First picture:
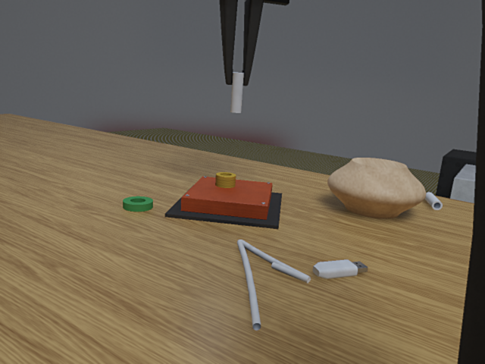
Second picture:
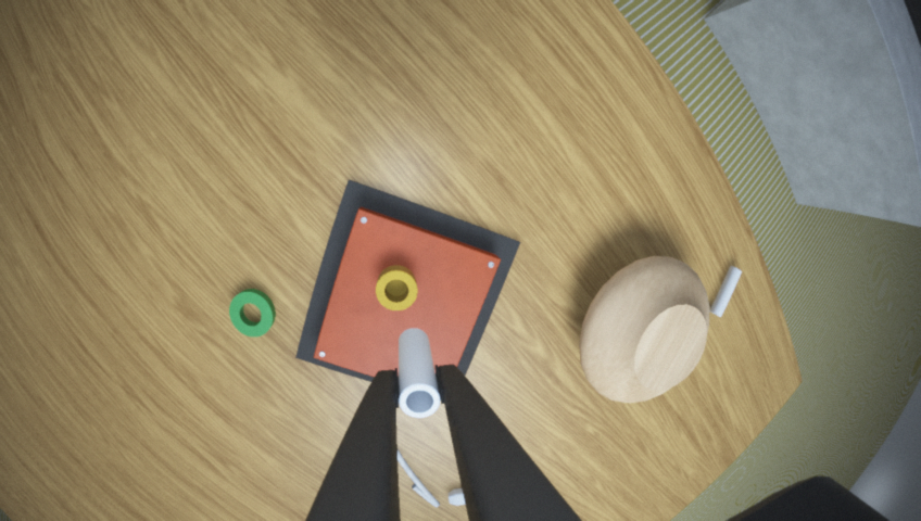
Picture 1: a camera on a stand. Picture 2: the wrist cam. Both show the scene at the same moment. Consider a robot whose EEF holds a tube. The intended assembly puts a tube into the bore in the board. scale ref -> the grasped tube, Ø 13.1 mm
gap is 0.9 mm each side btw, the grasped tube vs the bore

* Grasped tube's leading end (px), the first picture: (235, 112)
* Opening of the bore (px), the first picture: (225, 174)
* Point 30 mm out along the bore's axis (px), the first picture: (227, 151)
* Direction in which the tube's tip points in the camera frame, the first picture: [-0.07, 0.97, 0.24]
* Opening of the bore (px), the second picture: (396, 291)
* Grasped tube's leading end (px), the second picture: (413, 342)
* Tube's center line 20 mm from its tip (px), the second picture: (415, 363)
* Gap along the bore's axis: 78.4 mm
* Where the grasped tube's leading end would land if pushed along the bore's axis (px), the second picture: (409, 290)
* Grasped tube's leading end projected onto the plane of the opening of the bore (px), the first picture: (231, 174)

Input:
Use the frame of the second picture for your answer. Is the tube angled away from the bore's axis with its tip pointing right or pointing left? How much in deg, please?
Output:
0 degrees

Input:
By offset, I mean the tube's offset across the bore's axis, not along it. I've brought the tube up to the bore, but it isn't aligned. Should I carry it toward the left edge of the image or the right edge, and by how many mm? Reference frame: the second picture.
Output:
The left edge, 7.7 mm
